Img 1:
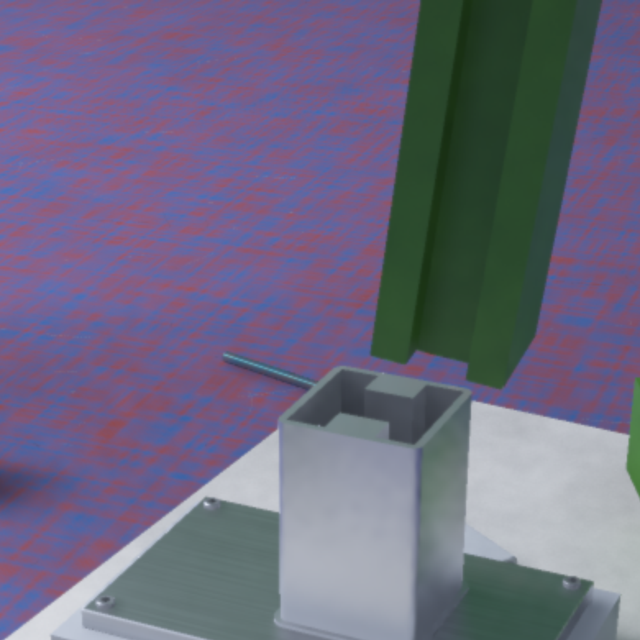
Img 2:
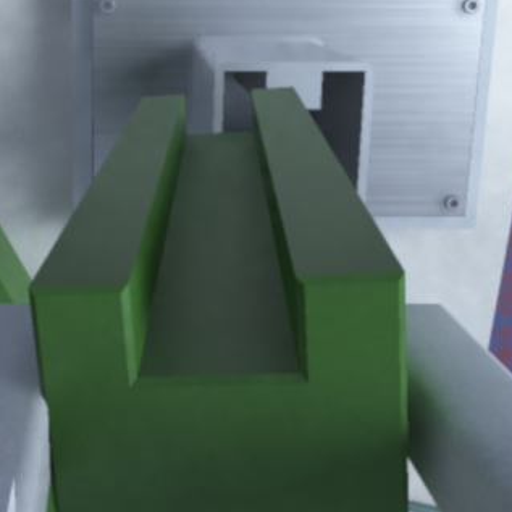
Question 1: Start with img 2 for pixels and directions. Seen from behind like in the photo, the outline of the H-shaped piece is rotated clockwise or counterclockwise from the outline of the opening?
counterclockwise

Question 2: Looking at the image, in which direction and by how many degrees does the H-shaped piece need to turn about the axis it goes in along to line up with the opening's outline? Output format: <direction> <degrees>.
clockwise 5

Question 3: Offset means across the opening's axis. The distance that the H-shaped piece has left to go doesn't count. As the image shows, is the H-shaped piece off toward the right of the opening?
No

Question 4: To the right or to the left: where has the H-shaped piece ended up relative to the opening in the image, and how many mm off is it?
To the left, 22.3 mm

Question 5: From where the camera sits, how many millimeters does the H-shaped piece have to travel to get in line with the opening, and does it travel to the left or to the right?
22.3 mm, to the right

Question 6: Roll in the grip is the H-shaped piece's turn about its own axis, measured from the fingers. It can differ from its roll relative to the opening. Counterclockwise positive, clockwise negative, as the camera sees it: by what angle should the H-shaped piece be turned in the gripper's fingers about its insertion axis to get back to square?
-5°

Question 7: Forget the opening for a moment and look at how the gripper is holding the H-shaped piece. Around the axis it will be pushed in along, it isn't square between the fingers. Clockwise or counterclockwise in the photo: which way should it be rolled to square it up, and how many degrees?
clockwise, 5 degrees

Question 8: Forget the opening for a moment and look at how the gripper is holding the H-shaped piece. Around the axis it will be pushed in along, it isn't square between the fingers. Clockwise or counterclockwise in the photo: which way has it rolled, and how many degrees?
counterclockwise, 5 degrees

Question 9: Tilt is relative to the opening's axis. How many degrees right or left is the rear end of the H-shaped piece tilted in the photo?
7° left.

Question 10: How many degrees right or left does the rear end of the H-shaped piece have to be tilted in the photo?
7° right.

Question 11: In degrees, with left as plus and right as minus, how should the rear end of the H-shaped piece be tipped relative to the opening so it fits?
-7°

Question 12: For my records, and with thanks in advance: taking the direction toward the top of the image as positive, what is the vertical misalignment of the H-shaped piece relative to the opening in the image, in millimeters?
-1.9 mm

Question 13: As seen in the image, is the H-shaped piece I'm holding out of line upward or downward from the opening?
downward

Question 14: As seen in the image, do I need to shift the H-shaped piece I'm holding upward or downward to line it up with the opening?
upward
